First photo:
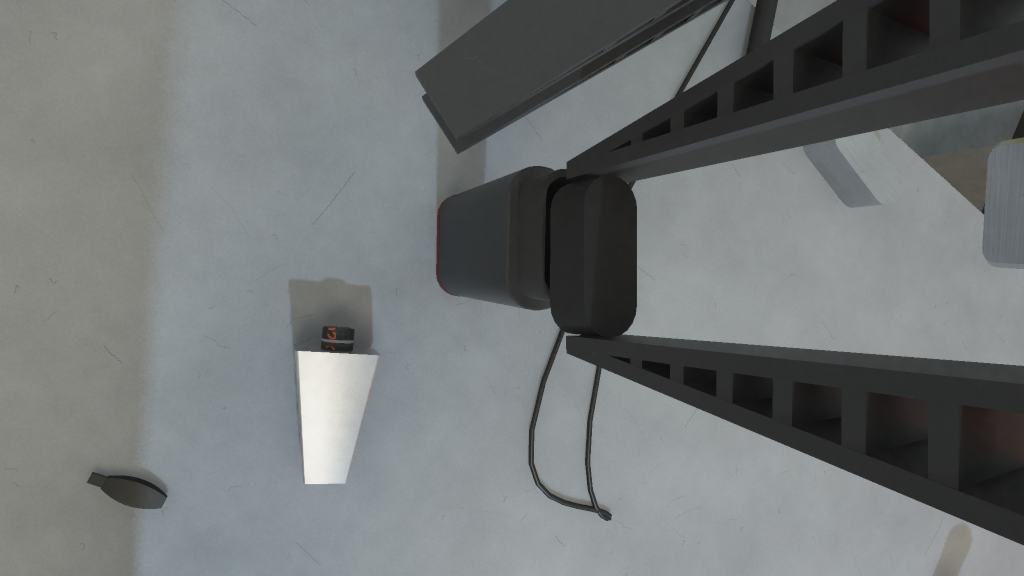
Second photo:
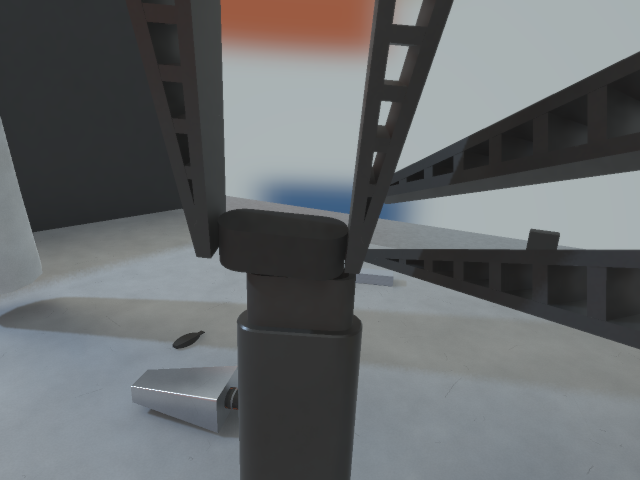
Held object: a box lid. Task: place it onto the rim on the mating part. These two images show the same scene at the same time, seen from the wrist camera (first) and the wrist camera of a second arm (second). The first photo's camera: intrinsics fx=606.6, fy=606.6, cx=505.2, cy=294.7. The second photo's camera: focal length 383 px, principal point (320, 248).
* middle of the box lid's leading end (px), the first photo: (575, 259)
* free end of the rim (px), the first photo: (565, 236)
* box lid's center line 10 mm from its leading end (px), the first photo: (601, 257)
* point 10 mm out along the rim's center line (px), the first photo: (583, 234)
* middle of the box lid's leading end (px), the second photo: (282, 262)
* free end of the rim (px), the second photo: (301, 271)
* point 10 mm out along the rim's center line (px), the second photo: (302, 240)
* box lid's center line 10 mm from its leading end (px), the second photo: (283, 233)
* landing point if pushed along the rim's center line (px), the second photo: (282, 271)
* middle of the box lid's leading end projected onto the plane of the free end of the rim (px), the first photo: (570, 259)
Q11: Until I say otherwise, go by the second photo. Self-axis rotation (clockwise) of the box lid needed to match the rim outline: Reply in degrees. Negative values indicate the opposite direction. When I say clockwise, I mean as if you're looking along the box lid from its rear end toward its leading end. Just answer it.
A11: 0
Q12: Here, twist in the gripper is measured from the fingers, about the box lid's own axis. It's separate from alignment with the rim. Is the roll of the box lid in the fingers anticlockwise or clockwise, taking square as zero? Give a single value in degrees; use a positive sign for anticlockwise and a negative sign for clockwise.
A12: 0
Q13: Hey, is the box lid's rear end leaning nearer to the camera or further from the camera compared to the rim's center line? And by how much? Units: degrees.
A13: nearer, 12 degrees
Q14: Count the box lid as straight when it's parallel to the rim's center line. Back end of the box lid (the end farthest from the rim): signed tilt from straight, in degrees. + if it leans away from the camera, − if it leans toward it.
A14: -12°
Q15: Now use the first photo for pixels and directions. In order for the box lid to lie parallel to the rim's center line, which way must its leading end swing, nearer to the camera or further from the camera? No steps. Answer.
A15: further
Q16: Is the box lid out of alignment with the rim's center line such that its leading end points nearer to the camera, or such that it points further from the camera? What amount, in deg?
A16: nearer, 12 degrees
